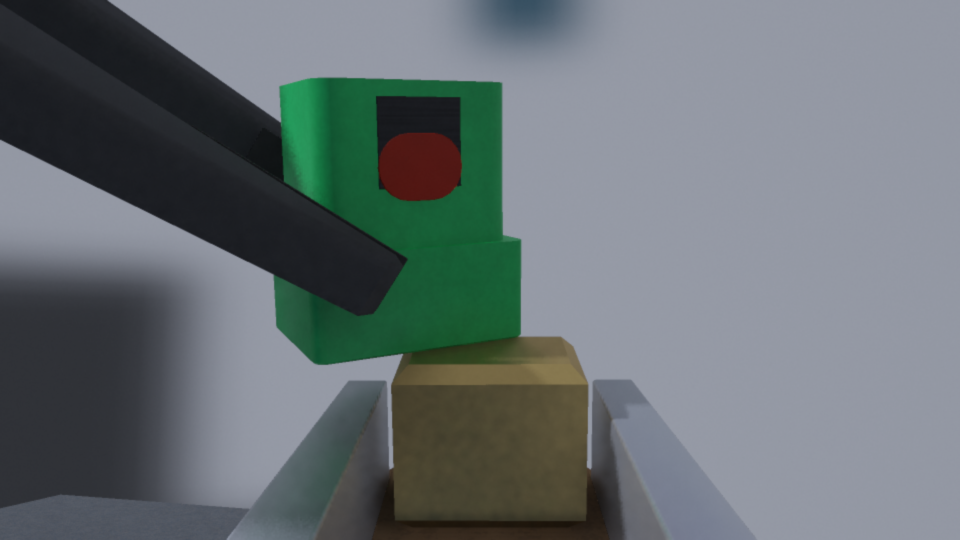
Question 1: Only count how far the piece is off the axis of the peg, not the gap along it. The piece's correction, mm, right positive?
13 mm

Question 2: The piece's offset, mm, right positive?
-13 mm

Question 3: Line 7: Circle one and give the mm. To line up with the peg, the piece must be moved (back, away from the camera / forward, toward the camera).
Forward, toward the camera, 10 mm

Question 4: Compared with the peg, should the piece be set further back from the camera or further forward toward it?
Further forward
